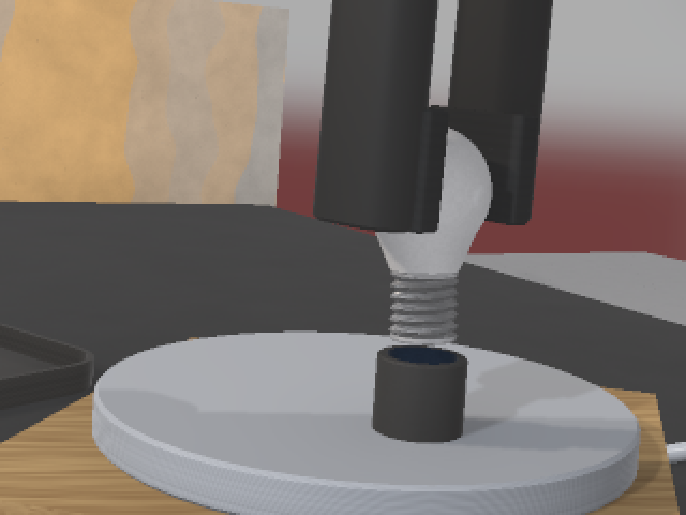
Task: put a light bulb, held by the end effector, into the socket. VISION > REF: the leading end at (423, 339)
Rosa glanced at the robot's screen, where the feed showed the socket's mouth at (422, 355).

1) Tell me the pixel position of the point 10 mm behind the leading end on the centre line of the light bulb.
(424, 289)
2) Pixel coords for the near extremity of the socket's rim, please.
(422, 363)
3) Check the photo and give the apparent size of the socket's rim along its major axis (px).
72
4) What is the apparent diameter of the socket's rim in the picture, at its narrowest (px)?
17
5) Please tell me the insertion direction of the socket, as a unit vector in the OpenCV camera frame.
[-0.07, 1.00, 0.03]
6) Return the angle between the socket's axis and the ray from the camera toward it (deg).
77
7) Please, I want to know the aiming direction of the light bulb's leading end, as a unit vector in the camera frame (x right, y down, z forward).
[-0.02, 1.00, -0.01]
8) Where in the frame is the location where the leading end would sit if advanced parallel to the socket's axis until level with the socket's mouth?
(421, 354)
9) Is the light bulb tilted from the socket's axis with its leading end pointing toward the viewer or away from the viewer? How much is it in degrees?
2 deg toward
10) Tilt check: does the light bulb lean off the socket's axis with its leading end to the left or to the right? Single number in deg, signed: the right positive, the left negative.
+3
